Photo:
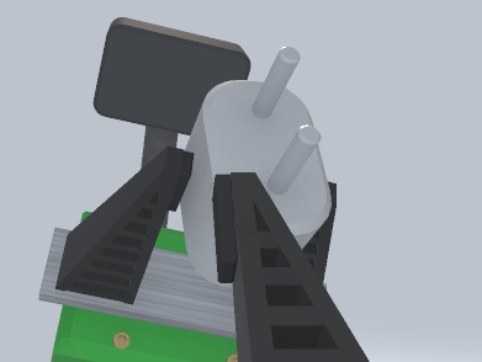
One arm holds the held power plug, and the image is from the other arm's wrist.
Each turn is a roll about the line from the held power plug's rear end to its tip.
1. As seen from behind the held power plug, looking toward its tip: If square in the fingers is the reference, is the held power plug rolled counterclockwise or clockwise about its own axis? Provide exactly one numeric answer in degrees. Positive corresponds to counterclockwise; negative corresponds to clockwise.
-13

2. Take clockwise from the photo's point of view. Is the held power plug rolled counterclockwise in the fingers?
yes

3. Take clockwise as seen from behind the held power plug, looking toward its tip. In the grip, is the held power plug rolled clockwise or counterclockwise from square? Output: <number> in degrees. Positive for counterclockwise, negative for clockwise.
-13

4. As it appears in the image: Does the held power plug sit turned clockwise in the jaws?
no
